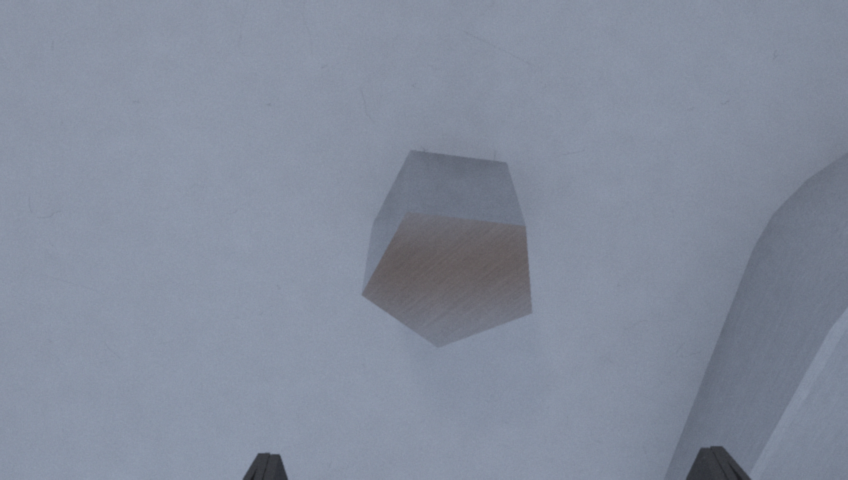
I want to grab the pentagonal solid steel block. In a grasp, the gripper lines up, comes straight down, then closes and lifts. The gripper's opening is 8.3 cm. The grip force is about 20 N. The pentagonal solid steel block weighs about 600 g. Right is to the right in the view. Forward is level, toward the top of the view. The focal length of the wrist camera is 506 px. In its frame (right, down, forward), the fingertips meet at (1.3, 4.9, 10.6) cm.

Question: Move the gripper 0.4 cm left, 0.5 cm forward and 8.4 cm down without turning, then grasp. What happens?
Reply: It's held firmly, and lifts cleanly.
